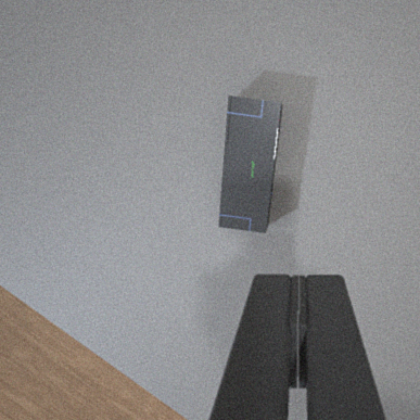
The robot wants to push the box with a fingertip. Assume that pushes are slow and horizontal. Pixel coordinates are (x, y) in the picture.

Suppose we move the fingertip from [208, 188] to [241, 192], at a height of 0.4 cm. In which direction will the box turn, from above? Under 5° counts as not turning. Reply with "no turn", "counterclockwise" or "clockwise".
counterclockwise
